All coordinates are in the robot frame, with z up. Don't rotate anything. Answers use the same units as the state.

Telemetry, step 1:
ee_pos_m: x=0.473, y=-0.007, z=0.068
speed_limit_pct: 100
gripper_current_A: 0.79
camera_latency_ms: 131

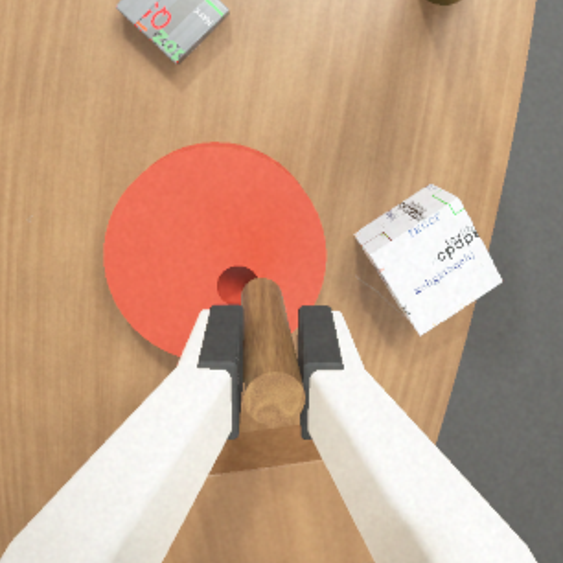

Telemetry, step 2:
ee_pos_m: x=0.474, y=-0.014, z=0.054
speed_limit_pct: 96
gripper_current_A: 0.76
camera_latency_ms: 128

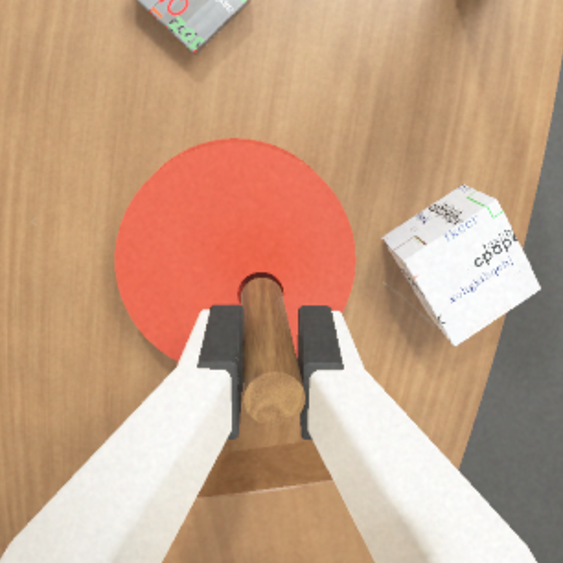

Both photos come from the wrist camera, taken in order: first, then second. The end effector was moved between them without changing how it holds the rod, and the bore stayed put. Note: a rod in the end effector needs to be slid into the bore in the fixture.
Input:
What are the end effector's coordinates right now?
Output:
x=0.474, y=-0.014, z=0.054

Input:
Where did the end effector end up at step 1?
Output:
x=0.473, y=-0.007, z=0.068
